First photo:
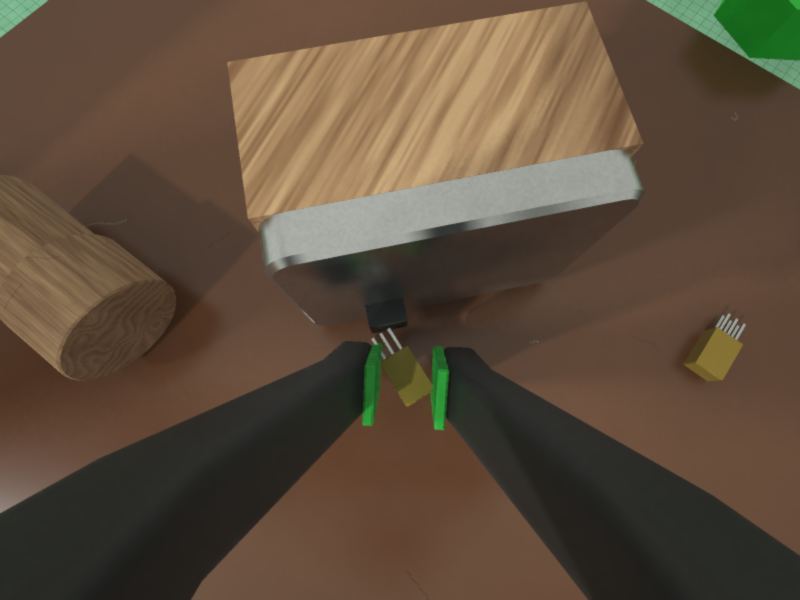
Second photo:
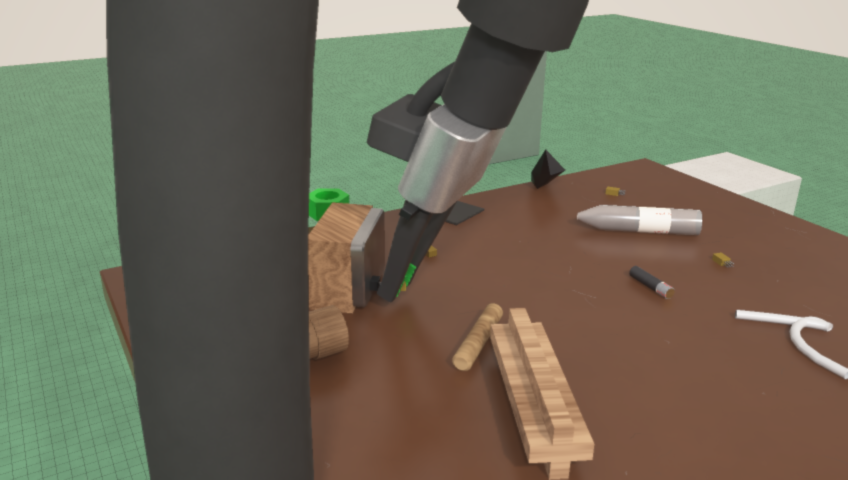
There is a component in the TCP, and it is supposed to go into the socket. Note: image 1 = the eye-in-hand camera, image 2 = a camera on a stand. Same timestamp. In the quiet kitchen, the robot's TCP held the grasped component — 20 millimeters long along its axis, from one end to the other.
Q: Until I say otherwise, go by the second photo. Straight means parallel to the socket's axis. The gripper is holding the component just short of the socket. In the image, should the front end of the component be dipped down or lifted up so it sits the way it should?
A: up

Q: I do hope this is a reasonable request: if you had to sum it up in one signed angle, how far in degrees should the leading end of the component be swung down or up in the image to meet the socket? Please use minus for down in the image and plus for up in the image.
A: +8°

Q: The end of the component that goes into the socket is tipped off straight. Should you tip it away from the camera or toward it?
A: away

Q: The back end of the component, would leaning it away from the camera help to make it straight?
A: No

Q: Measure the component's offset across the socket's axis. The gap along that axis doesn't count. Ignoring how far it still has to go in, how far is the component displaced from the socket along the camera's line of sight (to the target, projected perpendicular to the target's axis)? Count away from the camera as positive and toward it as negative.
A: -2 mm

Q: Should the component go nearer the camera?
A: No

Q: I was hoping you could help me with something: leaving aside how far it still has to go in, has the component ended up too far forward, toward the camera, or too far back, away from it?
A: forward

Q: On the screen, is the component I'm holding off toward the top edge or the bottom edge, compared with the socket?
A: bottom

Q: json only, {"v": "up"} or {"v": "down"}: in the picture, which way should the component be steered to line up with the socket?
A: {"v": "up"}
